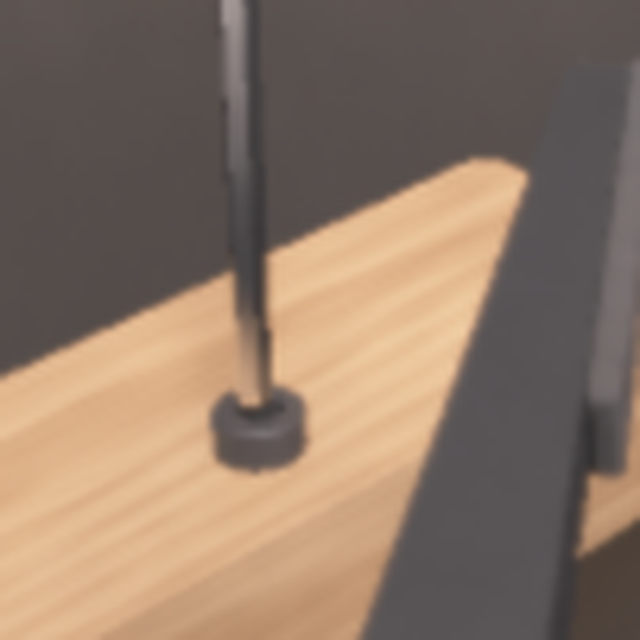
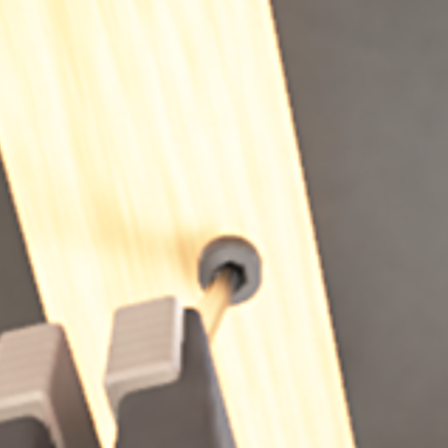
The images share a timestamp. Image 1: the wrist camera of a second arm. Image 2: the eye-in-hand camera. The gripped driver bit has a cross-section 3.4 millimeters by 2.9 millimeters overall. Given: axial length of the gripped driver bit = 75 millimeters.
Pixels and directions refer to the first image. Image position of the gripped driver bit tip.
(254, 400)

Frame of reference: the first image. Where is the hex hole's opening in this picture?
(258, 406)

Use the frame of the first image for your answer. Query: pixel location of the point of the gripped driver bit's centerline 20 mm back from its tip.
(245, 182)

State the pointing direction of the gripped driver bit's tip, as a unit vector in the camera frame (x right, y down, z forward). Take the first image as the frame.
[-0.03, 0.95, 0.30]

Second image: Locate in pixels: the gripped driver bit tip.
(225, 278)

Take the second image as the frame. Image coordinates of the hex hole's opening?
(230, 277)

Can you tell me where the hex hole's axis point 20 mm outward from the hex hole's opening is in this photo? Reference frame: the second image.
(232, 342)

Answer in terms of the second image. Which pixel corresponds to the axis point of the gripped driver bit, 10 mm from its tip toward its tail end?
(214, 303)

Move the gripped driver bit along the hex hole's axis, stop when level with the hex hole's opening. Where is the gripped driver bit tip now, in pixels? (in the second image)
(225, 277)

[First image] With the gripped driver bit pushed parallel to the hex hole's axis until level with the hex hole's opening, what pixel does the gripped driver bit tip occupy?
(254, 403)

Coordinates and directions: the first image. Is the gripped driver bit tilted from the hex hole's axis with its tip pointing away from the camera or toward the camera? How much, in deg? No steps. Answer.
9° toward

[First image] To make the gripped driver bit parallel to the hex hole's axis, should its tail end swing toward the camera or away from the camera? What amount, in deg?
9° toward

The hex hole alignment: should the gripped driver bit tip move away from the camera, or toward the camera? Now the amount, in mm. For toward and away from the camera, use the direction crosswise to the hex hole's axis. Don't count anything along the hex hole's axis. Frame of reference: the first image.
0.5 mm toward
